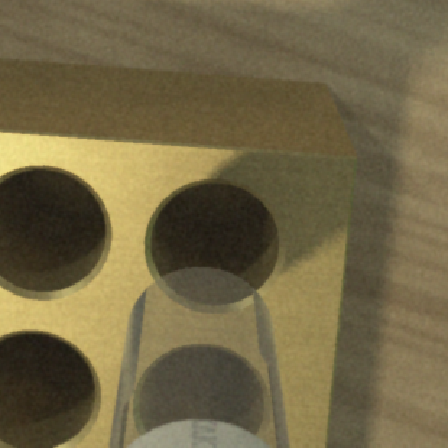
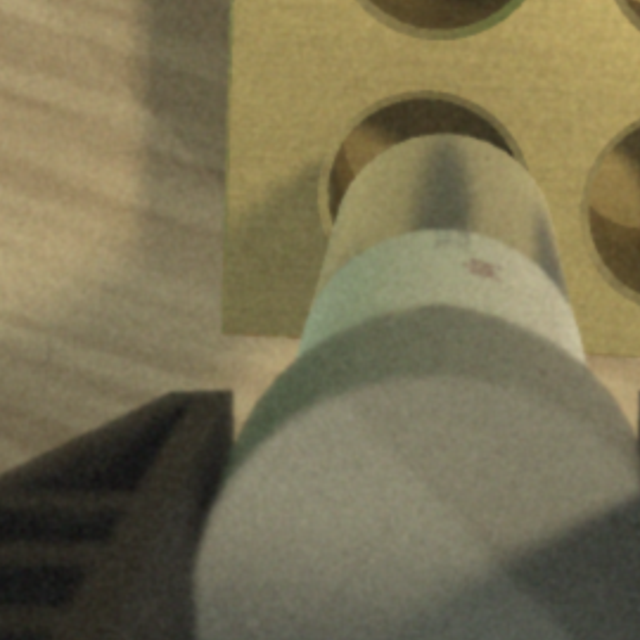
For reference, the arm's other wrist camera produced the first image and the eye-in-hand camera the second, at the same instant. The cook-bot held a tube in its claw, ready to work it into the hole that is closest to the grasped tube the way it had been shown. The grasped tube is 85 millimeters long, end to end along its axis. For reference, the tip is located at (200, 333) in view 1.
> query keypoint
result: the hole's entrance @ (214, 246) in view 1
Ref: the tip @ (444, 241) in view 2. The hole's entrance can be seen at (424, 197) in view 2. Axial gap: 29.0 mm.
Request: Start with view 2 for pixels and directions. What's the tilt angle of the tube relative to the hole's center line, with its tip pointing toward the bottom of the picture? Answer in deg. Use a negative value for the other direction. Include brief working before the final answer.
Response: Tip at (444, 241)
50 mm back along its center line: (439, 402)
If it were straight, that would be at (446, 410)
The difference has a component of 8.0 px toward the top of the picture
At about 13.9 px/mm, that's 8.0 / 13.9 = 0.6 mm
Its back end leans asin(0.6 / 50) = 1° that way, so its tip points toward the bottom of the picture
Final answer: 1
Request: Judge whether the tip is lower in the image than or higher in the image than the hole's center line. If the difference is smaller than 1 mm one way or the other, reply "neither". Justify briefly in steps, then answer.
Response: Tip at (444, 241), hole at (424, 197)
Gap along the axis ≈ 29.0 mm
Pushed straight in, it lands at (442, 179)
Its miss has a component of 18.0 px toward the top of the picture
Scale that way ≈ 9.12 px/mm
Offset = 18.0 / 9.12 = 2.0 mm
Final answer: Higher
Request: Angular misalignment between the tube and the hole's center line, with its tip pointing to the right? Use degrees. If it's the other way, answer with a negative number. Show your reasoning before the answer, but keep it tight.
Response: Tip at (444, 241)
50 mm back along its center line: (439, 402)
If it were straight, that would be at (446, 410)
The difference has a component of 6.9 px to the left
At about 14.63 px/mm, that's 6.9 / 14.63 = 0.5 mm
Its back end leans asin(0.5 / 50) = 1° that way, so its tip points to the right
Final answer: 1
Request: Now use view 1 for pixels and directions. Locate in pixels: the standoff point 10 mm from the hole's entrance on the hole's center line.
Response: (214, 269)
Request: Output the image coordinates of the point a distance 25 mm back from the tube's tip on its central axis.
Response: (199, 426)
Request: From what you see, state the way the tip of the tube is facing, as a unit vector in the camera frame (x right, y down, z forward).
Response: [0.01, -0.18, 0.98]
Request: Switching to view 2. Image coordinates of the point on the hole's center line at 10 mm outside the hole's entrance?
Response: (424, 217)
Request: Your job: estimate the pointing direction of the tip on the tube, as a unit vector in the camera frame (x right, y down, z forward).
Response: [0.01, -0.28, 0.96]
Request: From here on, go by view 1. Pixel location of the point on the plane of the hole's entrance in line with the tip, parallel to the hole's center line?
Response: (202, 258)
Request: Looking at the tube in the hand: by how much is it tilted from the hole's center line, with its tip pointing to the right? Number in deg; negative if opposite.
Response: -1
